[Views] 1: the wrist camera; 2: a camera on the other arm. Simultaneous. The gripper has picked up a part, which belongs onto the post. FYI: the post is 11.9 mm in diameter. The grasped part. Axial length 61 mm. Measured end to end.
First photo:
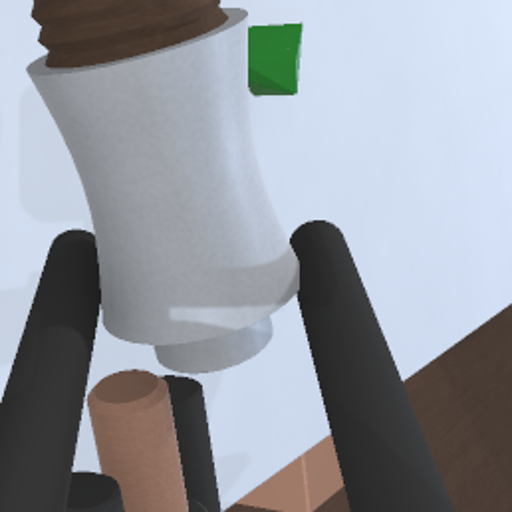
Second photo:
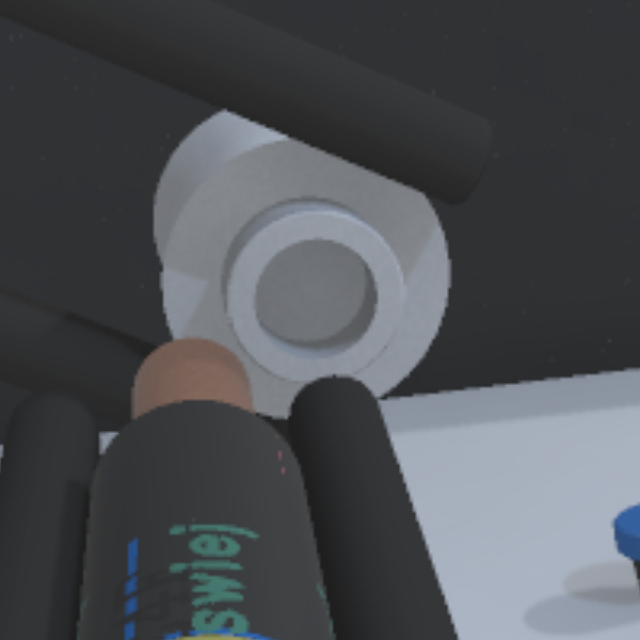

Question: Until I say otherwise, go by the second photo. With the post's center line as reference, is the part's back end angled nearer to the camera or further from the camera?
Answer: Further
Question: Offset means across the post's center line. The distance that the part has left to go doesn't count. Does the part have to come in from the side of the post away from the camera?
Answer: No
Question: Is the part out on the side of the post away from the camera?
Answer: No
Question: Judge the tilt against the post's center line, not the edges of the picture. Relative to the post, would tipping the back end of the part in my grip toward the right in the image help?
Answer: Yes
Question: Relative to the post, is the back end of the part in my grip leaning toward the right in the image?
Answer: No
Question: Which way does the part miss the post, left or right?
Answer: right
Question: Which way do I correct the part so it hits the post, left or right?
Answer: left
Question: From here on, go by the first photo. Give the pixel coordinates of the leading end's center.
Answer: [214, 343]
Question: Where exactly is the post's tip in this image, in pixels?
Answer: [126, 386]
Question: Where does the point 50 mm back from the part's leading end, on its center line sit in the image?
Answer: [129, 13]
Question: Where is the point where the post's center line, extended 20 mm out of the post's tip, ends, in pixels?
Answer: [102, 259]
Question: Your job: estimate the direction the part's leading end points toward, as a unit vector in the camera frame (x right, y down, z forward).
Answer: [0.24, 0.90, 0.36]
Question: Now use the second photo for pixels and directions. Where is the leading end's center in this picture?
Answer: [315, 299]
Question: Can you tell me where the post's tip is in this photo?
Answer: [191, 388]
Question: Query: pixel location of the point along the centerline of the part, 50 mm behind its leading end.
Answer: [268, 214]
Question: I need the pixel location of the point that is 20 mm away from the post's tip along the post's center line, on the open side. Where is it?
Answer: [188, 323]
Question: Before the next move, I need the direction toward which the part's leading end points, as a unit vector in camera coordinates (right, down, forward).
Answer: [0.04, 0.27, -0.96]
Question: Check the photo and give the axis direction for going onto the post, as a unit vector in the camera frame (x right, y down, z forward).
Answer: [0.01, 0.37, -0.93]
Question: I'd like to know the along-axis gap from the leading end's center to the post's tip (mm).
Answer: 1.0 mm
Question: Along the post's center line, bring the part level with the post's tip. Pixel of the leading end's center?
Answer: [316, 302]
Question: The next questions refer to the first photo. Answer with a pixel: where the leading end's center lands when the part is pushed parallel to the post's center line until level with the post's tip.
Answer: [215, 349]
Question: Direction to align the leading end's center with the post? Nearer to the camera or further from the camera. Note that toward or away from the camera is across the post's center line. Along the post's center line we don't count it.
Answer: Nearer
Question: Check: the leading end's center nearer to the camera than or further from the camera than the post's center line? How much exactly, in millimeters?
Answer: Further, 6.6 mm
